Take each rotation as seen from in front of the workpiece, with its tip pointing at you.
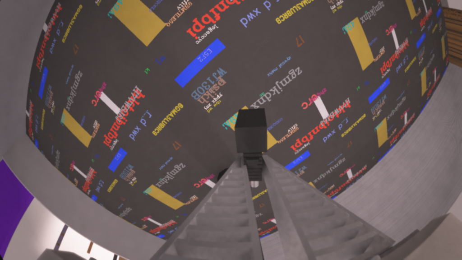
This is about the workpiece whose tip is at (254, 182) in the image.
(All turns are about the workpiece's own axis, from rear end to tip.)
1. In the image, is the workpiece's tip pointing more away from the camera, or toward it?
Away
